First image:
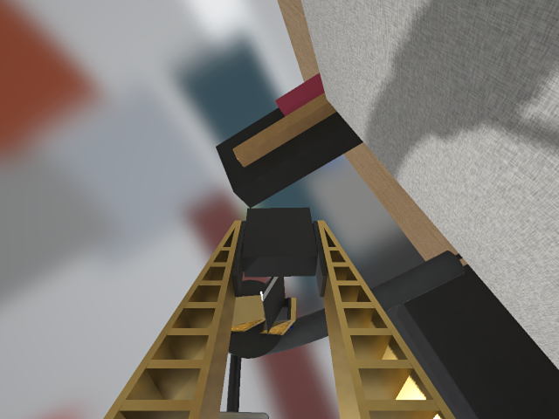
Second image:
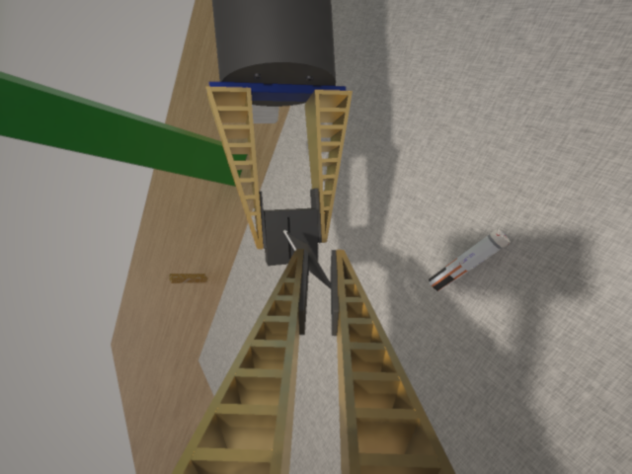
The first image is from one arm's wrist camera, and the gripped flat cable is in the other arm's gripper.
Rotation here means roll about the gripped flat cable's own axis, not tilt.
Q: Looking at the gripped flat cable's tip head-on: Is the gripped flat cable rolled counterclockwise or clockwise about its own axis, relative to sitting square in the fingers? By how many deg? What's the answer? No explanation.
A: clockwise, 31 degrees

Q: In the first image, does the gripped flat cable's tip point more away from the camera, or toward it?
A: toward
